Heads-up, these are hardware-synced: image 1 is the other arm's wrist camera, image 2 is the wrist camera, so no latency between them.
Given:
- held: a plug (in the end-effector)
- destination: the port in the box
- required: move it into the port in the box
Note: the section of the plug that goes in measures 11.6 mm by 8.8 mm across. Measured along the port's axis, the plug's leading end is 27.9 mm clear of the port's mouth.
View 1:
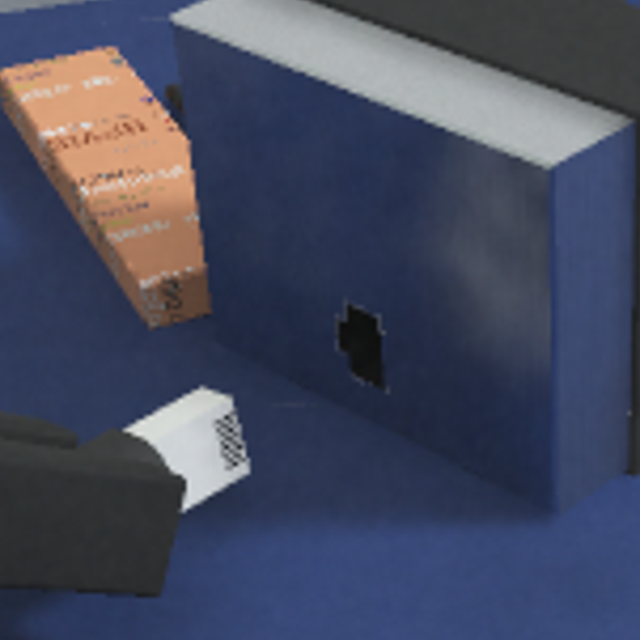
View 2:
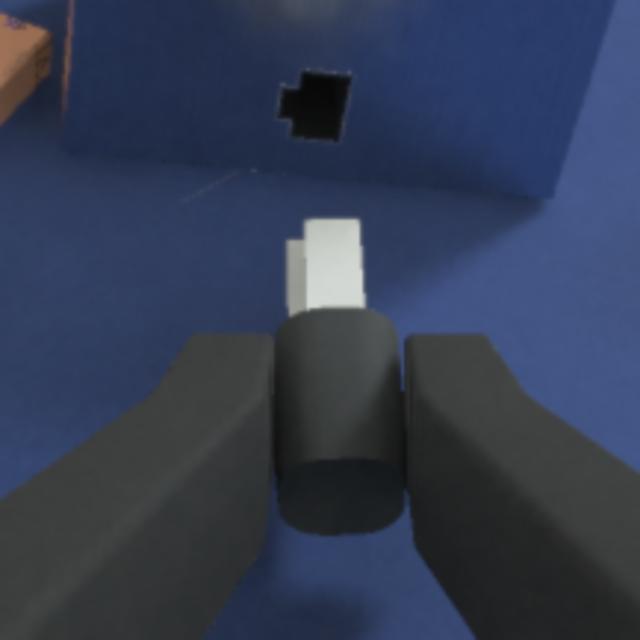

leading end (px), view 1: (226, 429)
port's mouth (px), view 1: (365, 346)
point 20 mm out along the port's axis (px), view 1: (264, 403)
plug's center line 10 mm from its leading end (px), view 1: (172, 460)
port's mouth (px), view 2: (320, 106)
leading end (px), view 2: (332, 252)
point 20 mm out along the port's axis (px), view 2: (324, 206)
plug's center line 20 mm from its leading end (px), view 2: (337, 379)
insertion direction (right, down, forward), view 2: [-0.03, -0.55, 0.84]
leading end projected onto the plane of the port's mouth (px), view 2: (326, 107)
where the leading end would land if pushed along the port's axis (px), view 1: (368, 348)
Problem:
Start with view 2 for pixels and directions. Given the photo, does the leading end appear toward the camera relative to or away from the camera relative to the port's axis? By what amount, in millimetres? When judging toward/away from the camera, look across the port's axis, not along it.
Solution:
0.1 mm away
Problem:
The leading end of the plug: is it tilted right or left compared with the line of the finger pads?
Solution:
left
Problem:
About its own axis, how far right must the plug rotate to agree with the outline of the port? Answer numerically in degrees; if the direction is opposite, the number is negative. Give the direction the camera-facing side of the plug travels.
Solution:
9.2
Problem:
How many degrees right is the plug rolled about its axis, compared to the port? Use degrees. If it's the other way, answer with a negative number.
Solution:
-9.2
